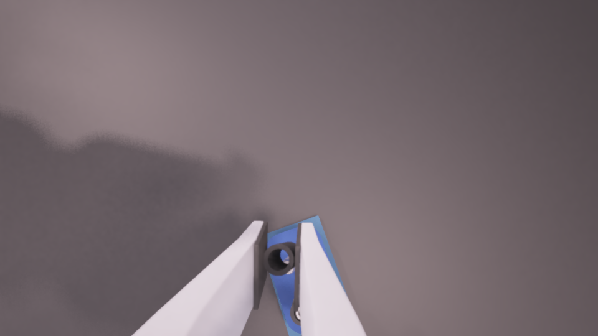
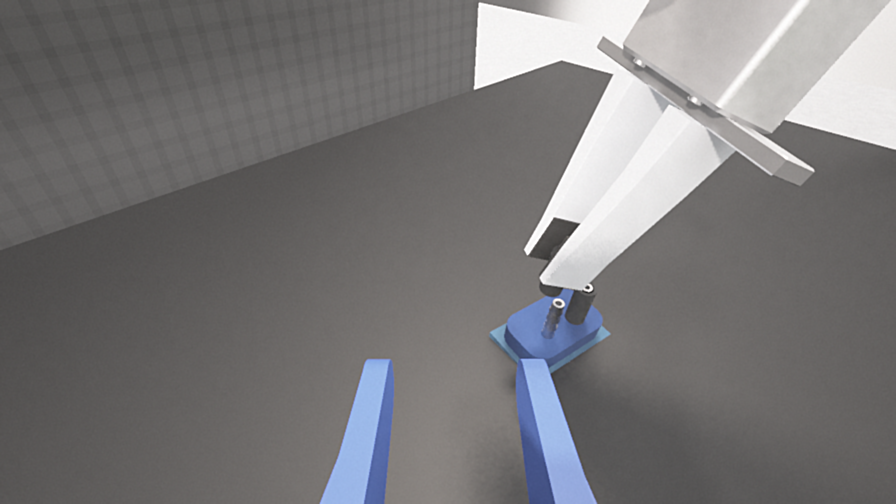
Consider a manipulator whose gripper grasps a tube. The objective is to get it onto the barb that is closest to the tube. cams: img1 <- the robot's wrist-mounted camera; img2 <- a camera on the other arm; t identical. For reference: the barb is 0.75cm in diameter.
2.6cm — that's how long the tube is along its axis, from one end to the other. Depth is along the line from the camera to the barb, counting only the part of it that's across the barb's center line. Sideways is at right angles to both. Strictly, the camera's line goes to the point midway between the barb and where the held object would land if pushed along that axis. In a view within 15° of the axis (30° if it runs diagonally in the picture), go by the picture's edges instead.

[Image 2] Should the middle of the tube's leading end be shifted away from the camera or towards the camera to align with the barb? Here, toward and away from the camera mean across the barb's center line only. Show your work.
Leading end at (550, 288), barb at (558, 303)
Gap along the axis ≈ 11.0 mm
Pushed straight on, it lands at (545, 302)
Its miss has a component of 4.1 px towards the camera
Scale that way ≈ 1.4 px/mm
Offset = 4.1 / 1.4 = 2.9 mm
=> away

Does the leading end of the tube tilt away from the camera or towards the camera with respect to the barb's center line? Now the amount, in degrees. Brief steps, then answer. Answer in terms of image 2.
If it were straight, the tube would be seen about 45° from end-on
It's seen about 42° from end-on
Its tail end leans 45 - 42 = 3° towards the camera, so its leading end points away from the camera
=> away, 3 degrees

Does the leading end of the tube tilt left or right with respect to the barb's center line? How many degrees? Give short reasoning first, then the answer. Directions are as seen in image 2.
Leading end at (550, 288)
10 mm back along its center line: (555, 275)
If it were straight, that would be at (554, 274)
The difference has a component of 1.0 px right
At about 2.12 px/mm, that's 1.0 / 2.12 = 0.5 mm
Its tail end leans asin(0.5 / 10) = 3° that way, so its leading end points left
=> left, 3 degrees

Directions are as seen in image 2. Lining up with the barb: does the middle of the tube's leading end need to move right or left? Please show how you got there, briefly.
Leading end at (550, 288), barb at (558, 303)
Gap along the axis ≈ 11.0 mm
Pushed straight on, it lands at (545, 302)
Its miss has a component of 12.6 px left
Scale that way ≈ 1.99 px/mm
Offset = 12.6 / 1.99 = 6.3 mm
=> right
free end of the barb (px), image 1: (287, 267)
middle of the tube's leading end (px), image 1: (289, 254)
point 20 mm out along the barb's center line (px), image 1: (283, 273)
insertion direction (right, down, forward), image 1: [0.05, 0.21, 0.98]
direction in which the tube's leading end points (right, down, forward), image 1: [0.13, 0.20, 0.97]
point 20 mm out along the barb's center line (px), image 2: (568, 276)
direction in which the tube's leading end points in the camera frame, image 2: [-0.09, 0.67, 0.73]
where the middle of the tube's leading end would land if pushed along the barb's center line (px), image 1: (291, 253)

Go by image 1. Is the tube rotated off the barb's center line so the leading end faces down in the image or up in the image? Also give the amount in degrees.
0 degrees
